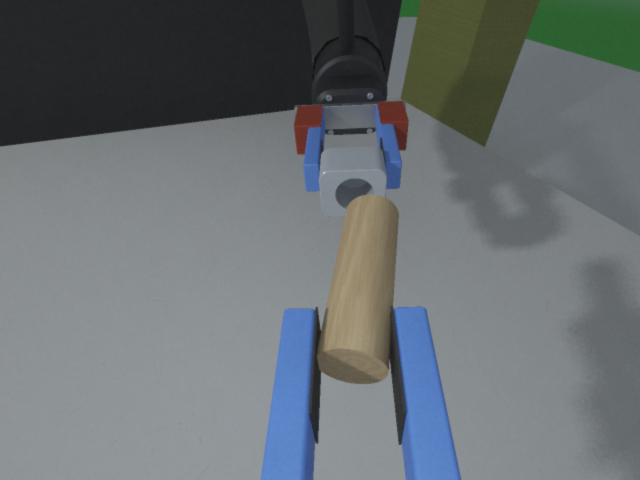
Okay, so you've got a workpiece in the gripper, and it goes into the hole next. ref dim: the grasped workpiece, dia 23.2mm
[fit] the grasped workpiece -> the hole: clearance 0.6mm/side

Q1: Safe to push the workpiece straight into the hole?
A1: No. Tilt the workpiece's back end 8.7° to the right and 3.1° toward the viewer, pivoting on its leading end. Move the workpiece 8.4 mm to the left and 33.4 mm away from the viewer. Then push it straight in.
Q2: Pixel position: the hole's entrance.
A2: [354, 194]
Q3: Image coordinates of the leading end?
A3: [372, 215]
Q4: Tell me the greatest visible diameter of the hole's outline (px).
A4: 39
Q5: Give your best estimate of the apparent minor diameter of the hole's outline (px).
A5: 32
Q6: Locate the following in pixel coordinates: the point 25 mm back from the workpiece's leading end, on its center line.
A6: [366, 256]
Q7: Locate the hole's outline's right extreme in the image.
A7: [374, 193]
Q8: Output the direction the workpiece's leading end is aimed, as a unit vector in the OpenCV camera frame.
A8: [0.18, -0.71, 0.68]
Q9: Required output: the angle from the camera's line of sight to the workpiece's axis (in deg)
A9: 42.1
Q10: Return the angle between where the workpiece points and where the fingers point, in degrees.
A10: 9.3
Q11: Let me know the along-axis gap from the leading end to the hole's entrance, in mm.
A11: 63.5
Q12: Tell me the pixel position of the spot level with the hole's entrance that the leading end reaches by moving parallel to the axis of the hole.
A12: [365, 145]
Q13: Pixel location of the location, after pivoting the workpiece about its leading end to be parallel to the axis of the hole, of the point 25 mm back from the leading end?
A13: [375, 254]
